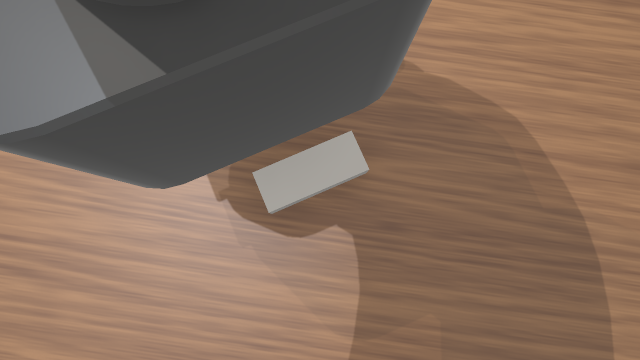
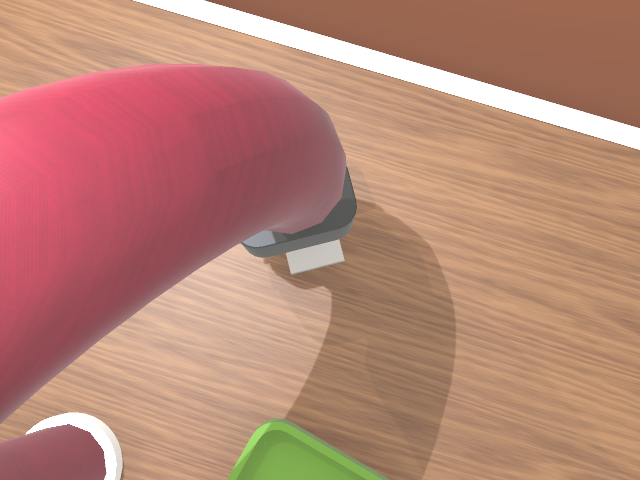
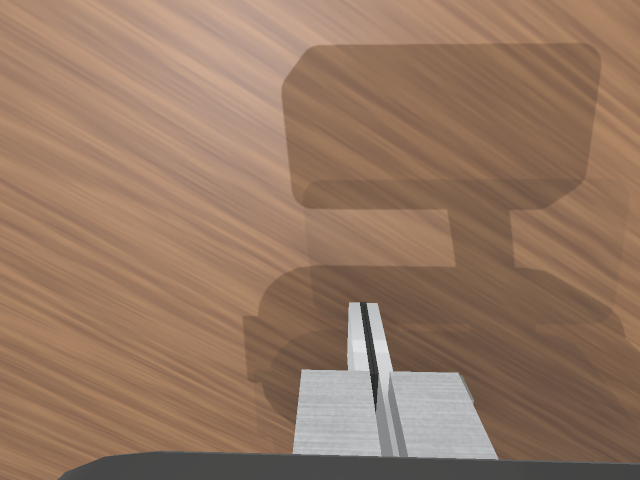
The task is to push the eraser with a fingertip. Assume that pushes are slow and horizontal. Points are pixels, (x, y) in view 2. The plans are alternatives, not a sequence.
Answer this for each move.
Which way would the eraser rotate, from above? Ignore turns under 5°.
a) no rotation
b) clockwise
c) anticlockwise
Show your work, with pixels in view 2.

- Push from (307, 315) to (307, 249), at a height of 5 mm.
Center of mass: (315, 257)
Looking along the push, its line passes 7 mm left of the center of mass.
Pushing on the left turns it clockwise.
Answer: b

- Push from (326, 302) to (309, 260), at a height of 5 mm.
Center of mass: (315, 257)
Looking along the push, its line passes 6 mm left of the center of mass.
Pushing on the left turns it clockwise.
Answer: b

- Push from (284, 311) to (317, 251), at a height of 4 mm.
Center of mass: (315, 257)
The line of the push goes through the center of mass.
The fingertip meets that side 43° from head-on, so it slides along it, and the force ends up left of the center of mass.
That turns it clockwise.
Answer: b
